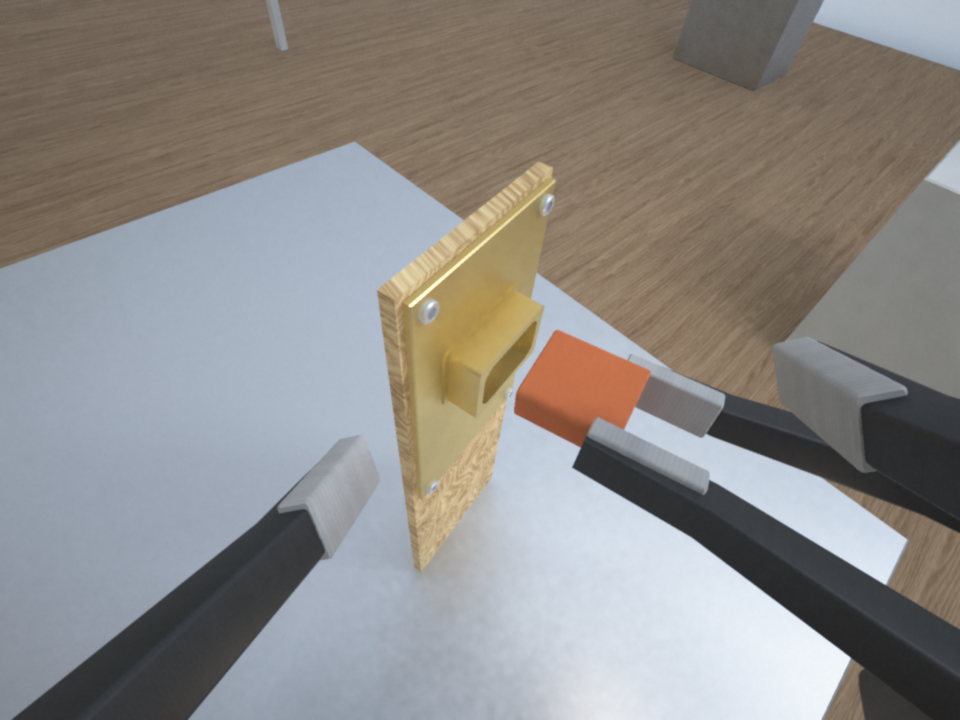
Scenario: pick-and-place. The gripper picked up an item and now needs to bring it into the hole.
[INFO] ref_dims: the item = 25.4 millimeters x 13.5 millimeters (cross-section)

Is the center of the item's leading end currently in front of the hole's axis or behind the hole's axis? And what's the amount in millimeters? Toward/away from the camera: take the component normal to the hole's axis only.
16.3 mm in front
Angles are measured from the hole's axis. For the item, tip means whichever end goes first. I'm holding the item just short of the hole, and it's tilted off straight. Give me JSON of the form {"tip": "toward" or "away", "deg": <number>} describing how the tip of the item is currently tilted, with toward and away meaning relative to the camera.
{"tip": "toward", "deg": 2}
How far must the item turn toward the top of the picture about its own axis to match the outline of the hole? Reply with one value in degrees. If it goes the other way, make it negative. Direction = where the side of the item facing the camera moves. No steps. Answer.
+6
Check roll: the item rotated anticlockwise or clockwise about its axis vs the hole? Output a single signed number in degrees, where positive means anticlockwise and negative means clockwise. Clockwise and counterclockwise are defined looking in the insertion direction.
+6
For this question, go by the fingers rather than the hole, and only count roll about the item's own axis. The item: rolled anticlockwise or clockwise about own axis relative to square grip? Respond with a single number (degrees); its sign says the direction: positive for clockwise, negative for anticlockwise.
-21
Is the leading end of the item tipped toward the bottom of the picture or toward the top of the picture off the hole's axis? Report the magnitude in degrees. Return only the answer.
4 degrees down
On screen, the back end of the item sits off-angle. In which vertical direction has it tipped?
Up
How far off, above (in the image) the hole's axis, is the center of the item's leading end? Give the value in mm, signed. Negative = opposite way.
+1.5
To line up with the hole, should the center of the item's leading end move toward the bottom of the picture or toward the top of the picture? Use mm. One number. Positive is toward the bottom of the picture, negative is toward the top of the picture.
+1.5
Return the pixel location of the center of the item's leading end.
(535, 370)
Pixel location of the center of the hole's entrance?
(510, 362)
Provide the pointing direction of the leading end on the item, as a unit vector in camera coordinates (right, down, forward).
[-0.86, -0.42, 0.29]
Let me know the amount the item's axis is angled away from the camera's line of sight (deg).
80
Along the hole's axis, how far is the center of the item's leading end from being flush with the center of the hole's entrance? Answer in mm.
11.9 mm
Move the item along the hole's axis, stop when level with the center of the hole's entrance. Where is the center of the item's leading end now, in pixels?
(500, 350)
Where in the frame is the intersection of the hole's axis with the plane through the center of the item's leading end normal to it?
(541, 380)
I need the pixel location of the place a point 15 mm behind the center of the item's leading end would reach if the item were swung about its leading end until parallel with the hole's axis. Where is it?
(581, 397)
